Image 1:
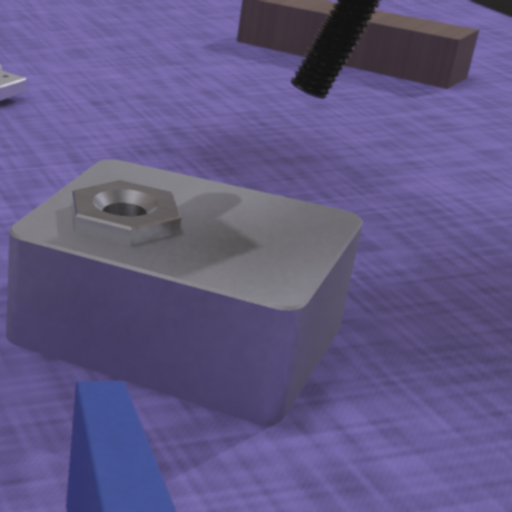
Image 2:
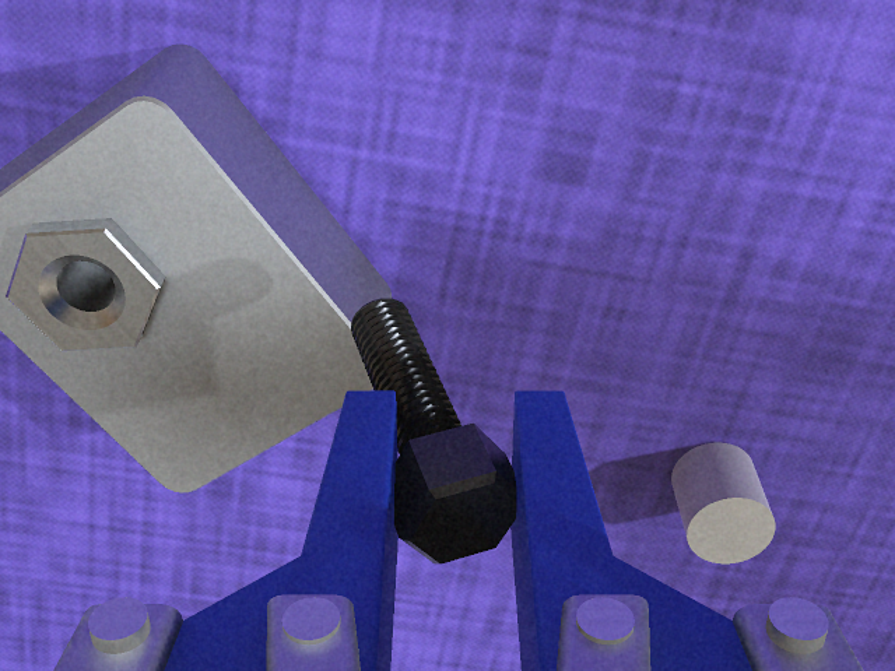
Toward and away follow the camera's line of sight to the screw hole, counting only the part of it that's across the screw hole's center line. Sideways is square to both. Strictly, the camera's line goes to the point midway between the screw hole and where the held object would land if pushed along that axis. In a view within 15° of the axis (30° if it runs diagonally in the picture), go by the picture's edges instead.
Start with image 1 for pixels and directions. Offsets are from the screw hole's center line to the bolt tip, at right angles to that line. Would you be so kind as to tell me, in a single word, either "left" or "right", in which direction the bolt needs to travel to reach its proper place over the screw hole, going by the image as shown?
left
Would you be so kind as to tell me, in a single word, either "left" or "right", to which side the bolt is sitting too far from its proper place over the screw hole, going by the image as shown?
right
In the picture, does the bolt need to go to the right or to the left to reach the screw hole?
It needs to go to the left.
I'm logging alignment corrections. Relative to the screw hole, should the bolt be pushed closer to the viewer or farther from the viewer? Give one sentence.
It should be pushed closer to the viewer.
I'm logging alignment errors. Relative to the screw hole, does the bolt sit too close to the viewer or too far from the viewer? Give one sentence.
It sits too far from the viewer.
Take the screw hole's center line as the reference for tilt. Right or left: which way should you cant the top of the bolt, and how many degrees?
Left, 20 degrees
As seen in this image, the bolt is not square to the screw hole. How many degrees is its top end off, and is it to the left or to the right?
20 degrees, to the right
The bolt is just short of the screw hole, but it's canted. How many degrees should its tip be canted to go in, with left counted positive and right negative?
-20°
